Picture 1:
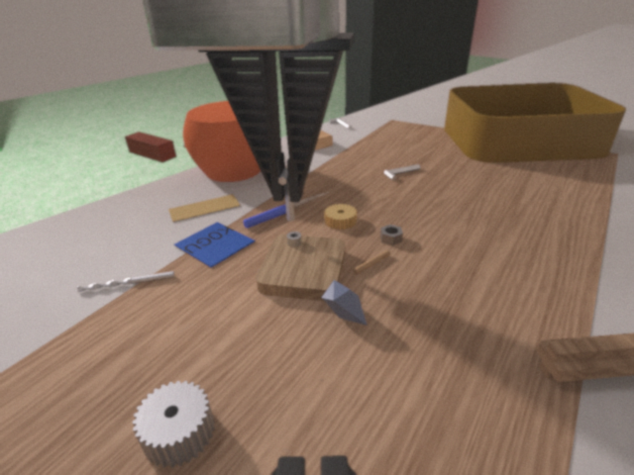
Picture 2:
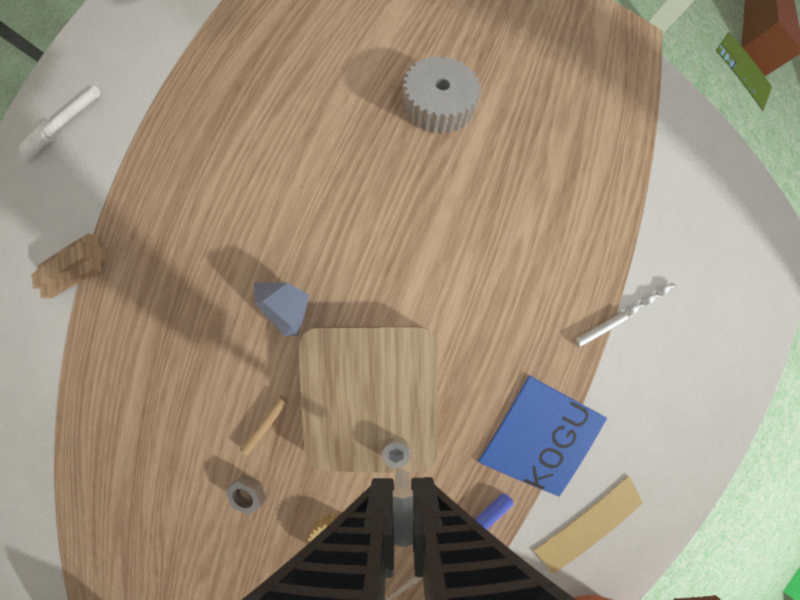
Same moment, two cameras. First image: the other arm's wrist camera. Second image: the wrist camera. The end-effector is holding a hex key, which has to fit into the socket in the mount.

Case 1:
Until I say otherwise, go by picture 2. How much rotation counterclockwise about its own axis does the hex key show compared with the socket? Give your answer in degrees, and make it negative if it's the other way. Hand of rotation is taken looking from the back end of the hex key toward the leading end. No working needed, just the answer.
0.4
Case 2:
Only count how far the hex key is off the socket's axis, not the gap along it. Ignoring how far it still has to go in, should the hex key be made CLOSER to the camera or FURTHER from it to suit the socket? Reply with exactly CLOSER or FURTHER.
CLOSER
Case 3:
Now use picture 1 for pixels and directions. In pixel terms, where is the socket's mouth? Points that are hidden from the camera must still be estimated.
(294, 235)
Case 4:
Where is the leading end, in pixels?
(290, 219)
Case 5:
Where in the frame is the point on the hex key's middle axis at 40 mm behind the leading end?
(287, 169)
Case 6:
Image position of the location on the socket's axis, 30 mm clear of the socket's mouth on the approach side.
(291, 199)
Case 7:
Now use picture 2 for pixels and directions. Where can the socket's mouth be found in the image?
(396, 455)
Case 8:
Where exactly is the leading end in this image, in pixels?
(402, 475)
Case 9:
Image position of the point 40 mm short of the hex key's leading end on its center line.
(403, 538)
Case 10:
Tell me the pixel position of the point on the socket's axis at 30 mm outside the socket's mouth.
(395, 491)
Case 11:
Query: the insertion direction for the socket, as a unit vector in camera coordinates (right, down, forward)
[0.00, 0.02, 1.00]
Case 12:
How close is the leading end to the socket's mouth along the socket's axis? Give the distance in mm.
11.6 mm
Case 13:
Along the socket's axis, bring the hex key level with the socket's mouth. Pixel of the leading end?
(402, 462)
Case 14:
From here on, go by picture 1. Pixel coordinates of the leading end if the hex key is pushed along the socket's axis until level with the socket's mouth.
(292, 232)
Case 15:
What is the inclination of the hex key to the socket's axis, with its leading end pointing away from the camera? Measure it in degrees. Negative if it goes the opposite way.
0.0
